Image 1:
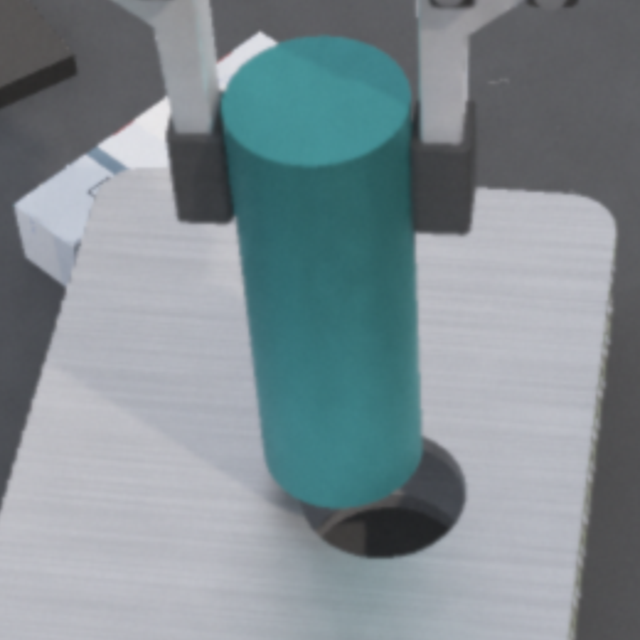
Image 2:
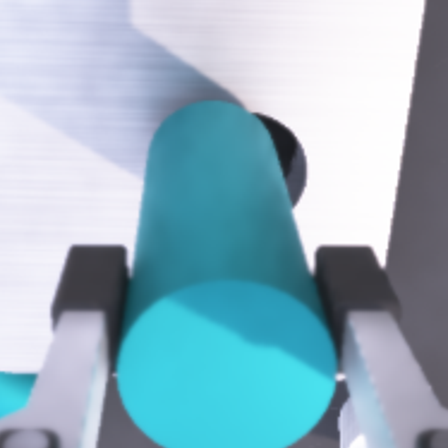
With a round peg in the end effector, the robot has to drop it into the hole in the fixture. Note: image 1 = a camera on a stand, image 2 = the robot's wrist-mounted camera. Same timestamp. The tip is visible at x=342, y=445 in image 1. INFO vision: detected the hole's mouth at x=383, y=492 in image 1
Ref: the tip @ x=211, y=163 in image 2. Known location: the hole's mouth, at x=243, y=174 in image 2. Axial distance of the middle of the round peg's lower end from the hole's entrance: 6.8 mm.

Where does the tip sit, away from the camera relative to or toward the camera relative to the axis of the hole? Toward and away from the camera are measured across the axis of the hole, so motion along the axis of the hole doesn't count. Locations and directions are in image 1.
Away
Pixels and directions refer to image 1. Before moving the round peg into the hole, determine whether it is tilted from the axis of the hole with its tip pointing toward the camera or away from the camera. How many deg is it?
0.0°
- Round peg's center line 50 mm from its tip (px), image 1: x=328, y=257
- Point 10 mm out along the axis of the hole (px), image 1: x=381, y=458
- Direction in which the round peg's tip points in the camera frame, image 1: [0.07, 0.58, 0.81]
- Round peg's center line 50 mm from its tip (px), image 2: x=218, y=260
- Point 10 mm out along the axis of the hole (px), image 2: x=245, y=189
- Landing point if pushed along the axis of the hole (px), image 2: x=210, y=153
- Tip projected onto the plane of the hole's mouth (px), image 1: x=344, y=468
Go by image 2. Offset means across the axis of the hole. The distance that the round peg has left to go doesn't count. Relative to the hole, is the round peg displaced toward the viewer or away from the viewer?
Toward the viewer
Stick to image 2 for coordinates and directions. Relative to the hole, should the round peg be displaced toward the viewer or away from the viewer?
Away from the viewer
